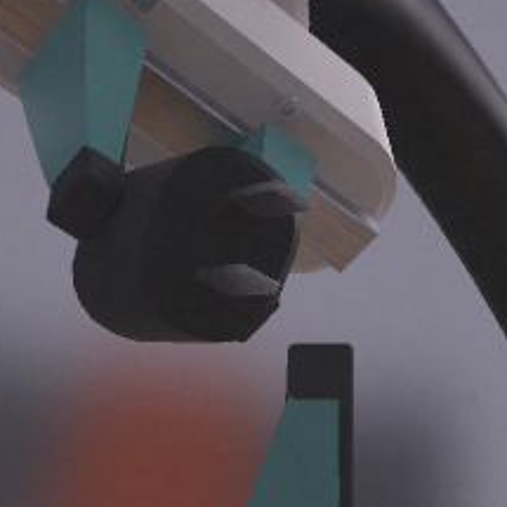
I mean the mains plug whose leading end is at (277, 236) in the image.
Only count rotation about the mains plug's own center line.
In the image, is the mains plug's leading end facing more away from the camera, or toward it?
Toward
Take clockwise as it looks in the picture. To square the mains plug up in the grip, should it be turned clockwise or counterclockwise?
Clockwise
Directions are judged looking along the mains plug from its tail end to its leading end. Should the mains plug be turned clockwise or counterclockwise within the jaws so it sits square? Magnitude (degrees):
Counterclockwise, 6 deg
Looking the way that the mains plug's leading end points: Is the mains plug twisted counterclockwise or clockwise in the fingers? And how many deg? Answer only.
Clockwise, 6 deg
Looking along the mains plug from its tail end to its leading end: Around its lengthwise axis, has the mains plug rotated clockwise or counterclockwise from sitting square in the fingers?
Clockwise
